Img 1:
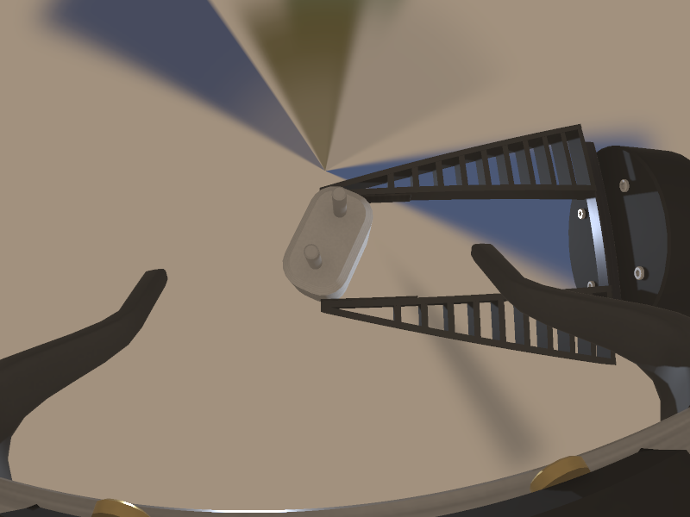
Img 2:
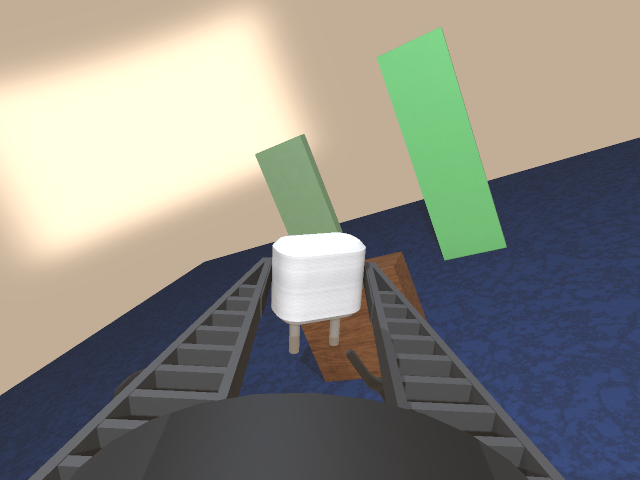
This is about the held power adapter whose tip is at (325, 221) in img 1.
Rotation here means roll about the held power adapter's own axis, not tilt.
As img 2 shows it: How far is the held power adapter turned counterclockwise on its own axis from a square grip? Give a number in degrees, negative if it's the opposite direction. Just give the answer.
25
